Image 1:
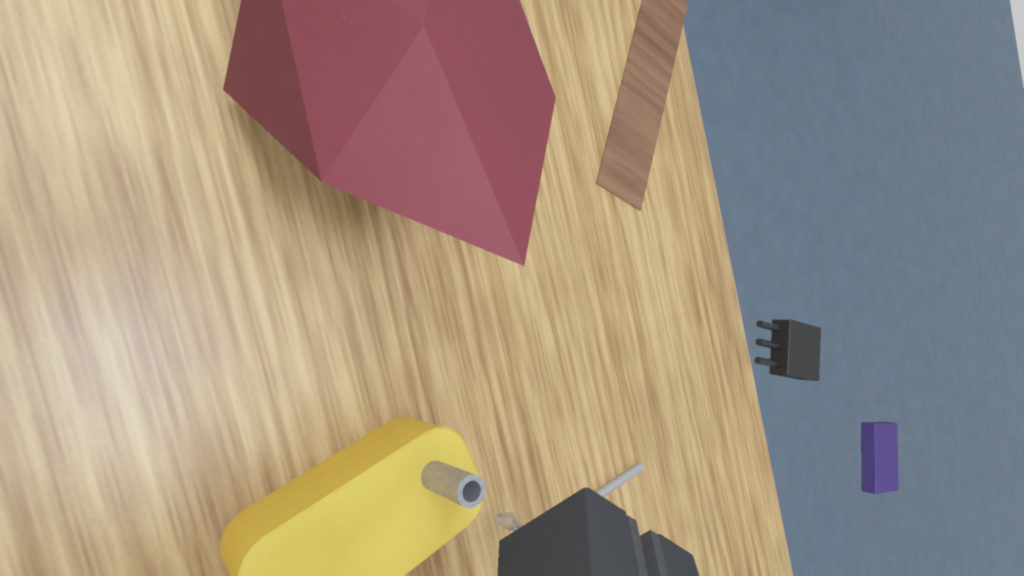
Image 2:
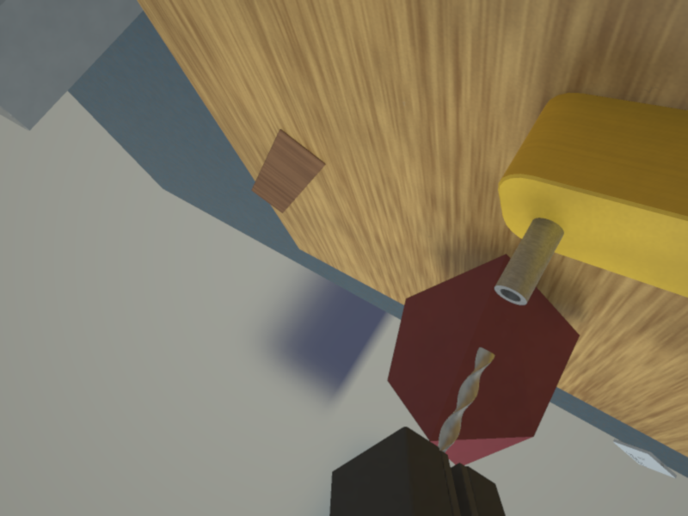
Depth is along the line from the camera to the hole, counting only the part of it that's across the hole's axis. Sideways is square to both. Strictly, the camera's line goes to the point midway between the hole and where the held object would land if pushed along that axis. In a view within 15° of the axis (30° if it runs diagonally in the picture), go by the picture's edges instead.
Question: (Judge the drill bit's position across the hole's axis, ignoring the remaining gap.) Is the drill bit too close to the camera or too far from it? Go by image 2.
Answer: Too close

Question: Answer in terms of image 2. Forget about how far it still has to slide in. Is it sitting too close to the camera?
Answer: Yes

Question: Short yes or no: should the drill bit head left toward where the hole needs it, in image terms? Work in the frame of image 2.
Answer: Yes

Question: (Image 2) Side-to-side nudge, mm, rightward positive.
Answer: -1.3 mm

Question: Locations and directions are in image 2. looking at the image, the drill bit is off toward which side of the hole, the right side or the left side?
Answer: the right side

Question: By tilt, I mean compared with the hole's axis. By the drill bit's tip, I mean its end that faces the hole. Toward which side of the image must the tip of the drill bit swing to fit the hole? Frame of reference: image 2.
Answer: Right
